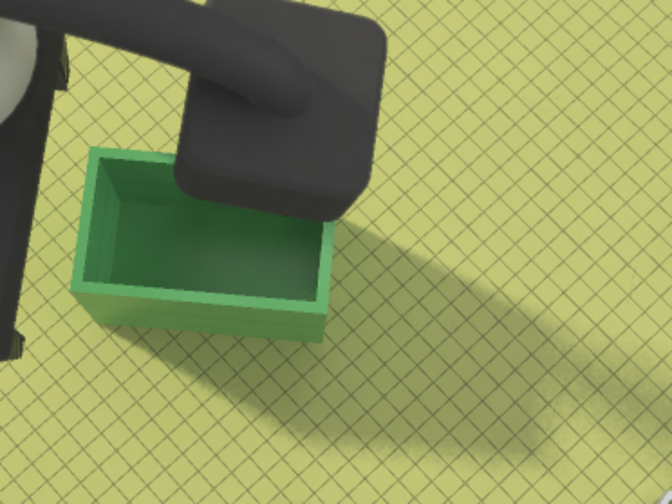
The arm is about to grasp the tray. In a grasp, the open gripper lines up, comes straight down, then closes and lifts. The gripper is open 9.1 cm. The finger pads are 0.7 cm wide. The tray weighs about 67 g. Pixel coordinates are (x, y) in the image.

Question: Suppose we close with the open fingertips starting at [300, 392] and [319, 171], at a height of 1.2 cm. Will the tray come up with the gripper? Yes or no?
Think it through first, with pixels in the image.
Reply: Way in: clear.
The fingers overlap it by 4.5 cm from their tips.
Width at the pads: 5.5 cm
Once gripped, the pads press on it head-on.
Weight: about 67 g
Center of mass: [212, 252], 4.1 cm horizontally from the middle of where it's gripped
The pads can hold that.
Answer: Yes
